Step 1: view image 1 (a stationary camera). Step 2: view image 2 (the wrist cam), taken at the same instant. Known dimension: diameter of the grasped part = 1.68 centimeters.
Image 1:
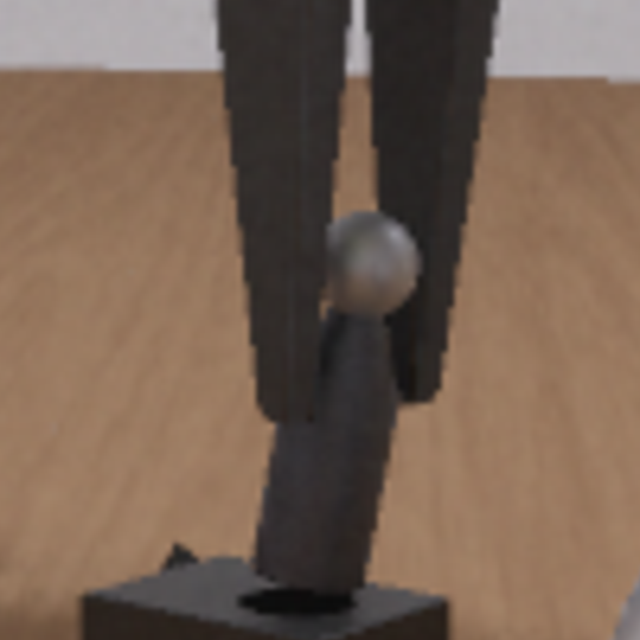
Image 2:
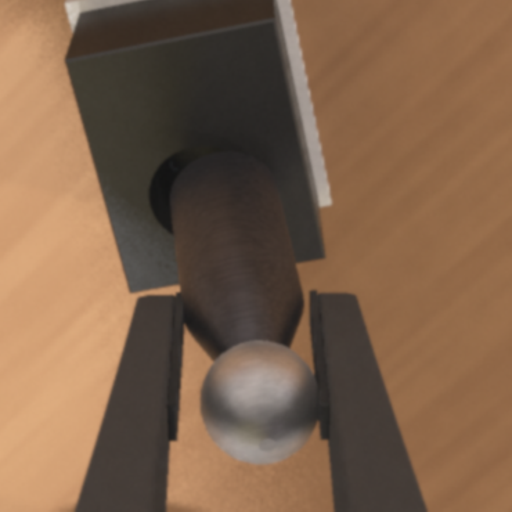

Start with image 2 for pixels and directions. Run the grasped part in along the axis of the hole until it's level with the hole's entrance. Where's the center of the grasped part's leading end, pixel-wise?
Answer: (224, 187)

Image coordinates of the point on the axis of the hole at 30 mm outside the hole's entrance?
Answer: (198, 297)

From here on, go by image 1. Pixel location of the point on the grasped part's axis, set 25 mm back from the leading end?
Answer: (338, 408)

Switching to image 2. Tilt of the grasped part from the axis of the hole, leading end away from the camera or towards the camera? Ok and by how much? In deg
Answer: 7° towards

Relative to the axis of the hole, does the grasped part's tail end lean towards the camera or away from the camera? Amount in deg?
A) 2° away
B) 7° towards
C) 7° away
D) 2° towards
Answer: C

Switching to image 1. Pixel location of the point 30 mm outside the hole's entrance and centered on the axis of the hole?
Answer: (299, 393)

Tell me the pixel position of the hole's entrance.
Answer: (296, 602)

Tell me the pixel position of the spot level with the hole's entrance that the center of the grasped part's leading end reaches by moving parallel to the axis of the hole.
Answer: (306, 596)

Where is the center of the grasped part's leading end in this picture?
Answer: (307, 577)

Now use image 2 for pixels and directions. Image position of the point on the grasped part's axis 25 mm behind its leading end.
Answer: (241, 297)

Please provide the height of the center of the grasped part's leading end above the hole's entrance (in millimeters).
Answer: 3

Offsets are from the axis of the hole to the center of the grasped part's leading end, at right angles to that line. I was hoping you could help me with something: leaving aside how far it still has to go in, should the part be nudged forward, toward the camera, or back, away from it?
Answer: back

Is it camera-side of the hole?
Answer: Yes.

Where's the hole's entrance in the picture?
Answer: (203, 195)

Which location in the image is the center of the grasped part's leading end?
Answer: (223, 195)

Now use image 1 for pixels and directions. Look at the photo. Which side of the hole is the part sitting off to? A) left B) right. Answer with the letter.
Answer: B

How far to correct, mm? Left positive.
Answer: 1 mm
